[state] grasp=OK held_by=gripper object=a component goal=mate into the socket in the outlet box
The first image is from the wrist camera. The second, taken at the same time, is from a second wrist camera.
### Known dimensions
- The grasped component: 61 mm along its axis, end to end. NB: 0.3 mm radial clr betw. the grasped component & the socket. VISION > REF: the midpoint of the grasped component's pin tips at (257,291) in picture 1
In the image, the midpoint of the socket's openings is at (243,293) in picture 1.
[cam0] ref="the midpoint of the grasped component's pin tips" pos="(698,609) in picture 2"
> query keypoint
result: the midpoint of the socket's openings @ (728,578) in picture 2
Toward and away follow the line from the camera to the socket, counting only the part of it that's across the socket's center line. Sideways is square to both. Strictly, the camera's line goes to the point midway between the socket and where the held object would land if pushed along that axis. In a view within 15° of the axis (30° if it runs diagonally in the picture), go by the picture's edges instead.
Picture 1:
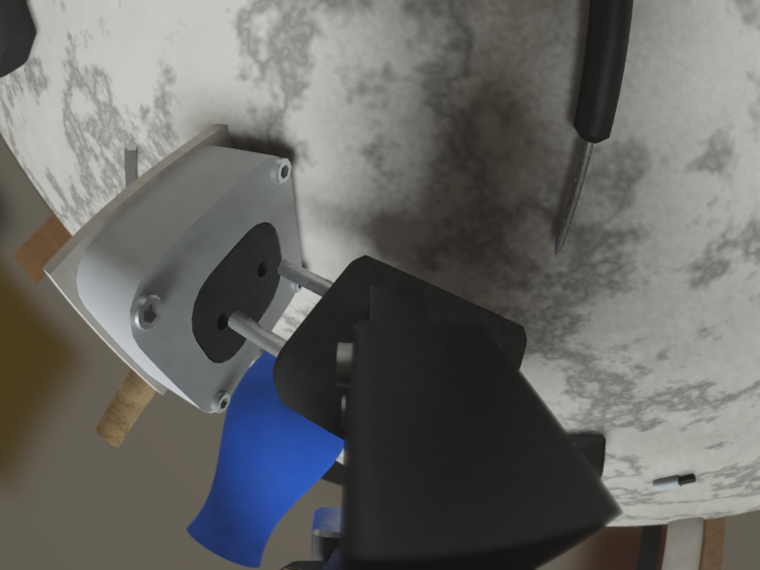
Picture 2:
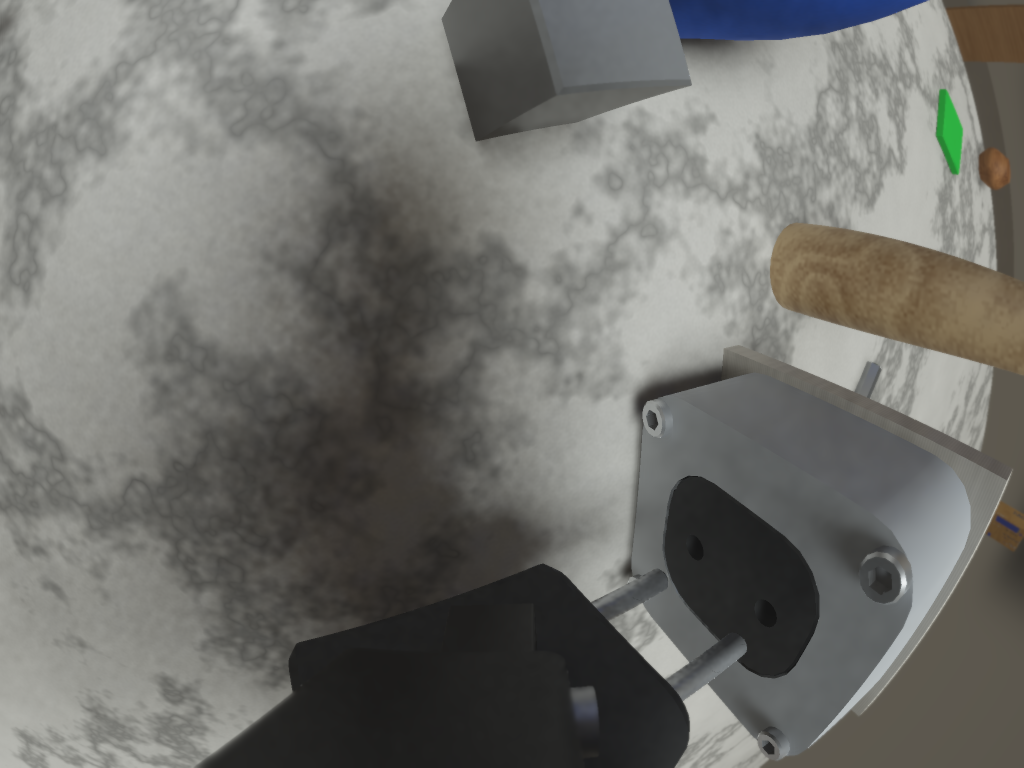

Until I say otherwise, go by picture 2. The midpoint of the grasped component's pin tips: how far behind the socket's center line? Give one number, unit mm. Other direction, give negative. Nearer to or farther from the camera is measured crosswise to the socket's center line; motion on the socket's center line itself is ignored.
3.4
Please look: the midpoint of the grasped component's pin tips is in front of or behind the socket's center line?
behind
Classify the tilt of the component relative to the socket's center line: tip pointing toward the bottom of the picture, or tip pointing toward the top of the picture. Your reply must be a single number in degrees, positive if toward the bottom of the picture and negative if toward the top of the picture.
-5
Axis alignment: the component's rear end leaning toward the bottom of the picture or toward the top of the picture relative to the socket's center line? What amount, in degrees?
down, 5 degrees
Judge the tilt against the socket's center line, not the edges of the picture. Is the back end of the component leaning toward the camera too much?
Yes
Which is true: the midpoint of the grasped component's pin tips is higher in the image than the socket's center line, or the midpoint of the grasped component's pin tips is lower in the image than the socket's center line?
lower
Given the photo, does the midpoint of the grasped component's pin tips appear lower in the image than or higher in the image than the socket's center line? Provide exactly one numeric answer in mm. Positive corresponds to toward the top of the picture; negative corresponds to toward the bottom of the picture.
-2.2
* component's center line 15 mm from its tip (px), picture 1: (307,318)
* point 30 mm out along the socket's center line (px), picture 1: (348,334)
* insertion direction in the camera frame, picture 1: [-0.93, -0.31, 0.17]
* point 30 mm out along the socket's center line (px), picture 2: (567,653)
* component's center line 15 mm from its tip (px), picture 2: (628,652)
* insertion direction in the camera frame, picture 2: [0.94, -0.19, 0.29]
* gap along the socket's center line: 5.7 mm
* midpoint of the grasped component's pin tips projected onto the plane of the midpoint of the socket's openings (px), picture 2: (723,595)
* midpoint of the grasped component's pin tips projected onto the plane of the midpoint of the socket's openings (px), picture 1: (239,283)
